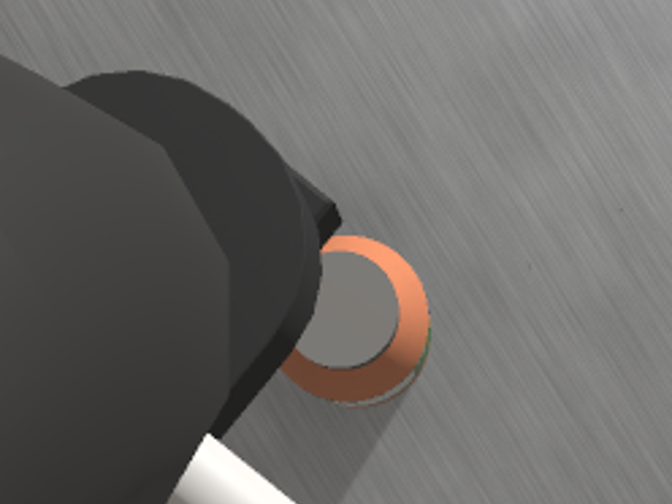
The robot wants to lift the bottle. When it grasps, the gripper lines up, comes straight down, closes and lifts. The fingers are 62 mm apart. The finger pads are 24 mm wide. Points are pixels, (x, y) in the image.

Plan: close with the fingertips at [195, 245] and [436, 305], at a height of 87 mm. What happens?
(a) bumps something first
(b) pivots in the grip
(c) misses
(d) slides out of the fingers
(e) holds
e
